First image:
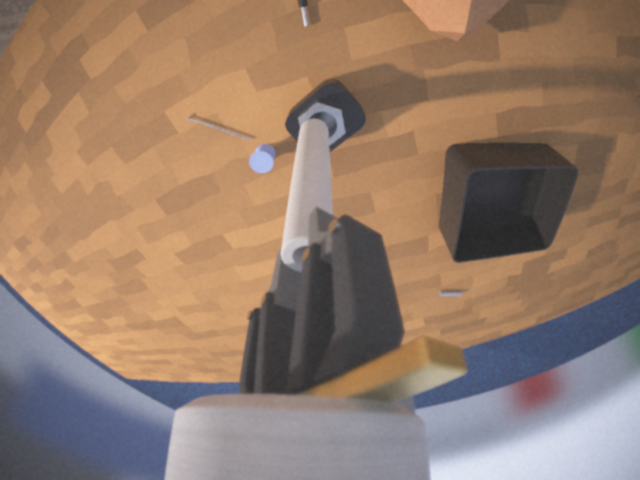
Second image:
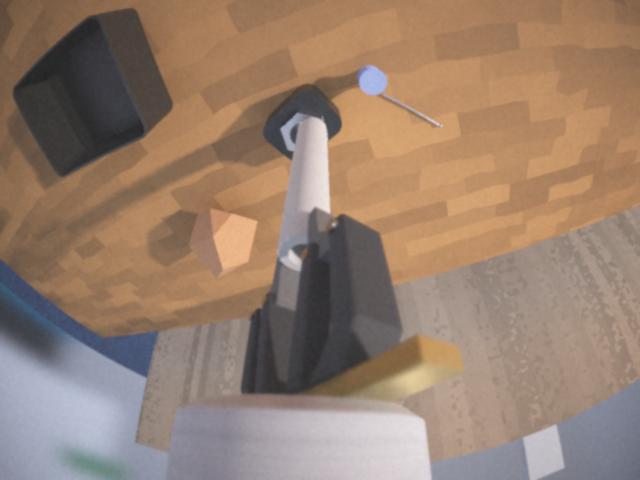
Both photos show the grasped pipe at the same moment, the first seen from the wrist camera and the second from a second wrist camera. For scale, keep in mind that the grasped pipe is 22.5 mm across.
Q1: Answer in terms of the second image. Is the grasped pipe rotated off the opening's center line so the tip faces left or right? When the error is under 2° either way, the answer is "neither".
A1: neither
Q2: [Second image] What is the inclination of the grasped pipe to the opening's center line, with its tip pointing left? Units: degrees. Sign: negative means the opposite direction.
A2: -1
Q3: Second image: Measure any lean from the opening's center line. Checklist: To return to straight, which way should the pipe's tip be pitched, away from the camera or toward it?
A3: The tip should be pitched 2° toward the camera.
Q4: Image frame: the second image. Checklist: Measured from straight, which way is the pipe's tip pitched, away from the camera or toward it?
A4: The tip is pitched 2° away from the camera.
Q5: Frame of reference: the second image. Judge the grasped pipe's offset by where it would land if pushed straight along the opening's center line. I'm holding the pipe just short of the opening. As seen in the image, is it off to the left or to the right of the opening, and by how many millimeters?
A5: To the right, 6.0 mm
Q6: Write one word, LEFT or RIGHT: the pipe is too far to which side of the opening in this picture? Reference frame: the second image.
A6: RIGHT
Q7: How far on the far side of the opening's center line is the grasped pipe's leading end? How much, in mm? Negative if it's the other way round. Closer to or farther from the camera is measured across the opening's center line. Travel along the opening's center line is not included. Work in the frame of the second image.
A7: -5.1
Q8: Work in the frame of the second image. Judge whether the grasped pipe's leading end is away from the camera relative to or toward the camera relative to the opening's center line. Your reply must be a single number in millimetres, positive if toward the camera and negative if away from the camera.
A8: 5.1
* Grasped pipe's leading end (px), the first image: [314, 131]
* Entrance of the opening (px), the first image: [322, 125]
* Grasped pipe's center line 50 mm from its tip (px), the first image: [312, 160]
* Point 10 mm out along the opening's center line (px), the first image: [322, 129]
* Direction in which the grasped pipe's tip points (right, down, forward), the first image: [0.00, -0.70, 0.71]
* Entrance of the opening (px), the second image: [304, 135]
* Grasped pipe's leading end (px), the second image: [312, 130]
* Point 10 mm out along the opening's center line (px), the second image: [304, 140]
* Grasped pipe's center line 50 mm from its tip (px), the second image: [310, 159]
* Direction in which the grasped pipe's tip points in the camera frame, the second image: [0.00, -0.70, 0.71]
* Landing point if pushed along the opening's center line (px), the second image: [312, 129]
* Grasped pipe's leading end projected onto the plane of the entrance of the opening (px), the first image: [314, 130]
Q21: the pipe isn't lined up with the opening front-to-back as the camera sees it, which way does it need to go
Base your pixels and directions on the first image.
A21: forward, toward the camera
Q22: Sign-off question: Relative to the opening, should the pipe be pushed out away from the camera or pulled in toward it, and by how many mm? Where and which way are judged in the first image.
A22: In toward the camera, 5.0 mm
